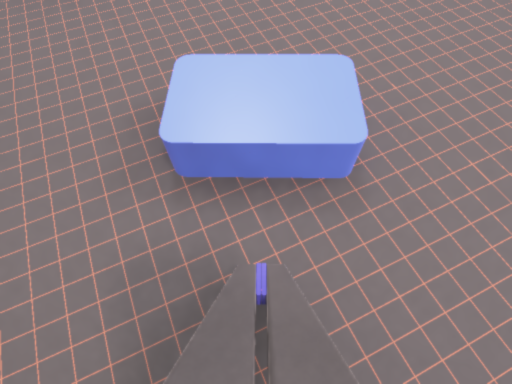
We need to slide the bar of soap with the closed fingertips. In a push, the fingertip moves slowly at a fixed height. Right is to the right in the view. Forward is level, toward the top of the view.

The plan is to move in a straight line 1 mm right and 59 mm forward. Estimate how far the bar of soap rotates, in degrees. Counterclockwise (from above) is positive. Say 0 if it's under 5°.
0

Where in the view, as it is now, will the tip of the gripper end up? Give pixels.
(261, 146)

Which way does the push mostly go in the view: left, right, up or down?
up

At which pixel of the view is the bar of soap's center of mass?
(262, 114)
